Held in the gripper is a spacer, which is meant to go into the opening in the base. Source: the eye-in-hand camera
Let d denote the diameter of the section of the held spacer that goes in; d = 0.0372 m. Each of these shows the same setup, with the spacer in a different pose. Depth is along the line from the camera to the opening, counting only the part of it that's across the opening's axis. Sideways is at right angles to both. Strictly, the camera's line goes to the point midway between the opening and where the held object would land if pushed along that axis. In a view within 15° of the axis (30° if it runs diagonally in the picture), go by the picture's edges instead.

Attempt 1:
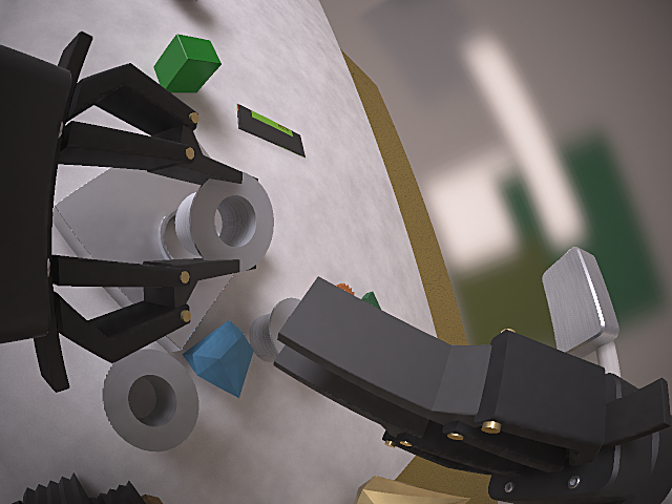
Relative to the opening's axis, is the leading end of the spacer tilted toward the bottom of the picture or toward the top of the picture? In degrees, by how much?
Up, 16°
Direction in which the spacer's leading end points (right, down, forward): [-0.83, 0.00, 0.56]

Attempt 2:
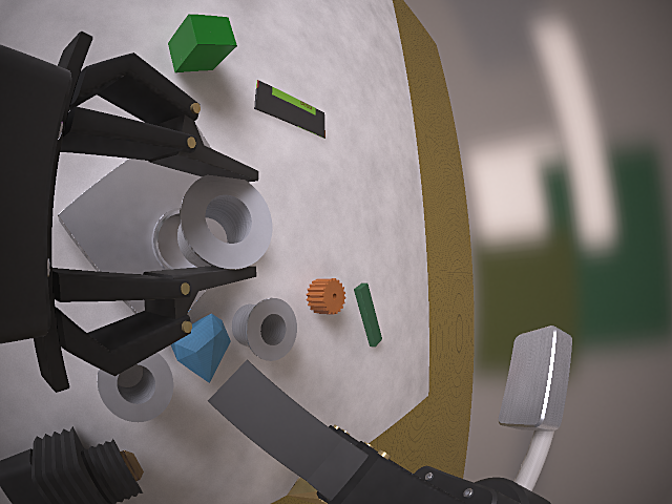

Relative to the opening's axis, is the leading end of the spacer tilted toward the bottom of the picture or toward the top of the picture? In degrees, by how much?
Down, 11°
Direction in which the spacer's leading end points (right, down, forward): [-0.69, 0.28, 0.66]
